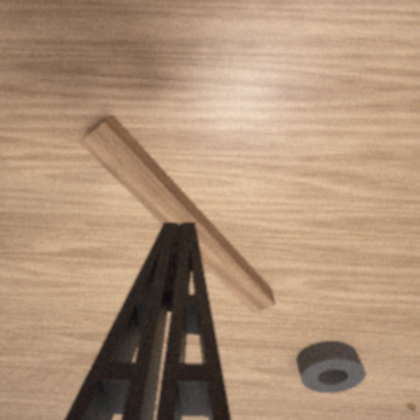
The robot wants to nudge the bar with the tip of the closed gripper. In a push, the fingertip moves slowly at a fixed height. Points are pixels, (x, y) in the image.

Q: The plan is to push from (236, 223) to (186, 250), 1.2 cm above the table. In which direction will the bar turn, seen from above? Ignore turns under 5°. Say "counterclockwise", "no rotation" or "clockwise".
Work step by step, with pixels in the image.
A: In the image, it goes mostly left.
The center of mass is at (193, 229).
The push's line passes below the center of mass.
Pushing left, below the center of mass, turns it clockwise.
Answer: clockwise
